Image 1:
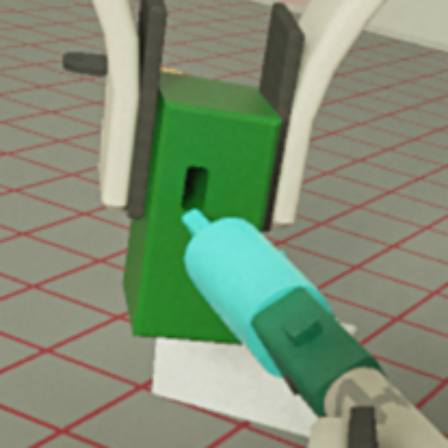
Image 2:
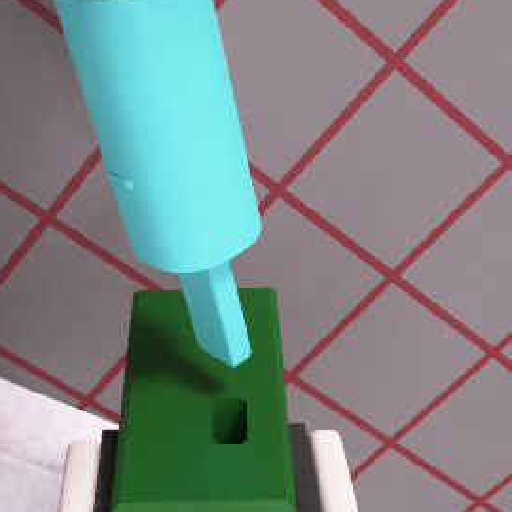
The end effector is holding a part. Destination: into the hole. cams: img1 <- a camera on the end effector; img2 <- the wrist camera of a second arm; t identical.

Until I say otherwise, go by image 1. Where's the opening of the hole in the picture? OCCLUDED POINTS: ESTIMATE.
[195, 189]

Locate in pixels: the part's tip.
[197, 228]

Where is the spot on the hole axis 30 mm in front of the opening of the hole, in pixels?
[227, 263]

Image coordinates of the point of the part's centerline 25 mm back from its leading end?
[263, 300]

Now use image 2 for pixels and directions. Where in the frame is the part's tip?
[225, 351]

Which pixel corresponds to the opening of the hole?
[229, 420]

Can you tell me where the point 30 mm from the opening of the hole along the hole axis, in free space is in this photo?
[224, 112]

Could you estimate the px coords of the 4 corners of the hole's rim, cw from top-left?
[212, 398], [246, 398], [248, 443], [212, 444]

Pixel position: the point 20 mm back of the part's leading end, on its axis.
[173, 155]

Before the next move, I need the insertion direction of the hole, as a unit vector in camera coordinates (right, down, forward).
[0.03, 0.77, 0.63]

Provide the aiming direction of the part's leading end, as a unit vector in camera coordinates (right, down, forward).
[0.22, 0.76, 0.61]

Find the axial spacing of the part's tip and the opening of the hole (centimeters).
0.50

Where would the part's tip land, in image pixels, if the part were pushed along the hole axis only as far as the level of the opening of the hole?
[226, 393]

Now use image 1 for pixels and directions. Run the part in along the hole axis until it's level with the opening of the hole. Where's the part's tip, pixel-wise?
[193, 216]

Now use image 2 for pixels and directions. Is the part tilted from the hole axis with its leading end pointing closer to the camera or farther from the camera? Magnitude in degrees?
0°

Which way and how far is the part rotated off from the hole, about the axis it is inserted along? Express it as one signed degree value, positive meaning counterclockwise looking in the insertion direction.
+38°

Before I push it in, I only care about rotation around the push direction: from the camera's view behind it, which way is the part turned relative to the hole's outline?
Counterclockwise

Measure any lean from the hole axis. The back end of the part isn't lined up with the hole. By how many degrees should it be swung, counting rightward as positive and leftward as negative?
+11°

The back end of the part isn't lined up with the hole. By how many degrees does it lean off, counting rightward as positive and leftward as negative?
-11°

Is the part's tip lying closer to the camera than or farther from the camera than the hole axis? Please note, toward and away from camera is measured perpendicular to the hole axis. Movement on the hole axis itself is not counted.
farther

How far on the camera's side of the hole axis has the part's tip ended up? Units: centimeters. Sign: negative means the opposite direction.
-0.39
